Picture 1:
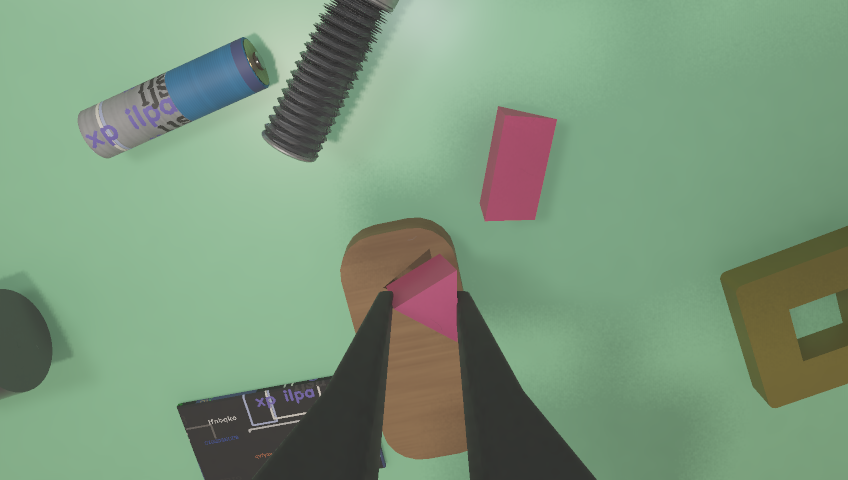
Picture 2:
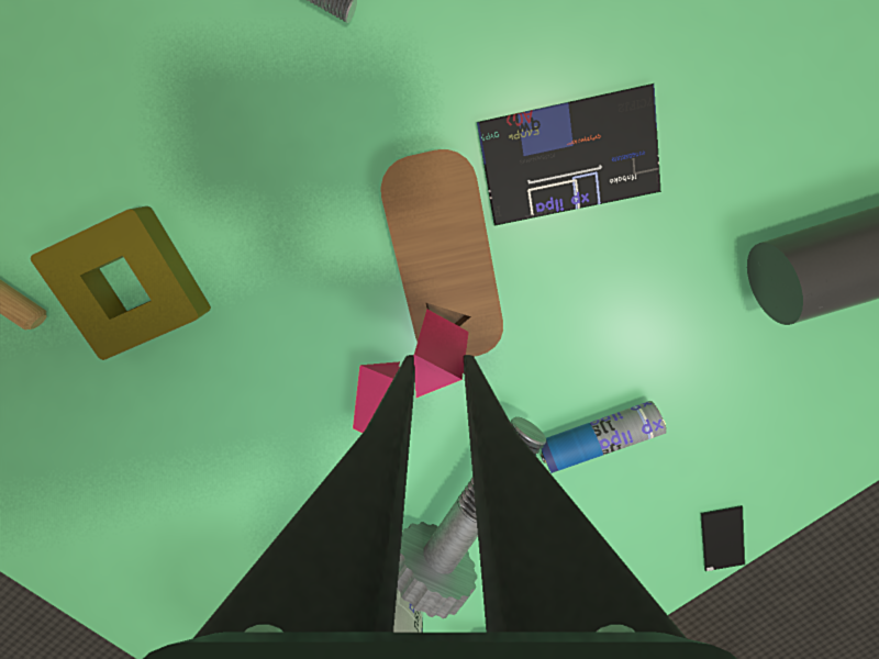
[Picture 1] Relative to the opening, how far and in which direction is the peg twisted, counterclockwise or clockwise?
It's twisted 12.0° clockwise.
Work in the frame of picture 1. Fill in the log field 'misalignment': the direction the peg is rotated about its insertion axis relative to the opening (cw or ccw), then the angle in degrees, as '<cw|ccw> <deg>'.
cw 12.0
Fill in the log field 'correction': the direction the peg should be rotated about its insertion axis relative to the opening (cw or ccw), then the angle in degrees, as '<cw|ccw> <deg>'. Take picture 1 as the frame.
ccw 12.0
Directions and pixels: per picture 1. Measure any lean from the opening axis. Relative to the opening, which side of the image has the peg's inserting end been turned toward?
Left
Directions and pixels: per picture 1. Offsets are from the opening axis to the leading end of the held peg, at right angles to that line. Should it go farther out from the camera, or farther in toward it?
Farther out from the camera, 1 mm.
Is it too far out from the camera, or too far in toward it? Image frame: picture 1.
Too far in toward the camera, 1 mm.
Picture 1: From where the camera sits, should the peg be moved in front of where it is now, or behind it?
behind
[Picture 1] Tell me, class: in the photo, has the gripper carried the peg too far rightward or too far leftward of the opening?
It has carried it too far rightward.
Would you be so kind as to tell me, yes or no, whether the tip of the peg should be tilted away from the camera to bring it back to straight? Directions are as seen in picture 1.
No
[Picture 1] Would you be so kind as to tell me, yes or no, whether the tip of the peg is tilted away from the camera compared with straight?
Yes
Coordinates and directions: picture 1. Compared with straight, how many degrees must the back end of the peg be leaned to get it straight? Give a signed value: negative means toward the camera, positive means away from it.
+12.4°
